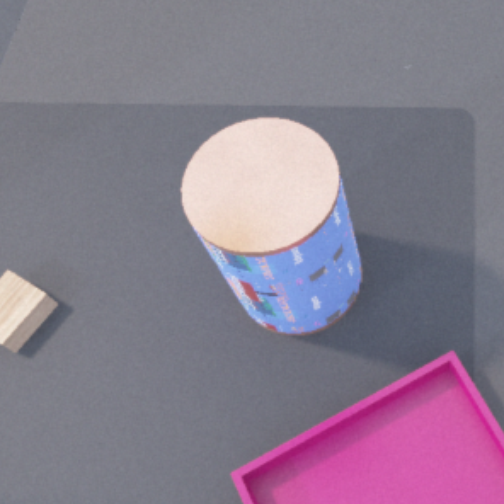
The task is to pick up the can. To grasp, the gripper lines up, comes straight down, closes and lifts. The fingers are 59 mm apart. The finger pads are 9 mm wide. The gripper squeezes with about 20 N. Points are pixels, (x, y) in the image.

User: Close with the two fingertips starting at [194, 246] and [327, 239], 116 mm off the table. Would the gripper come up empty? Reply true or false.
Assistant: true
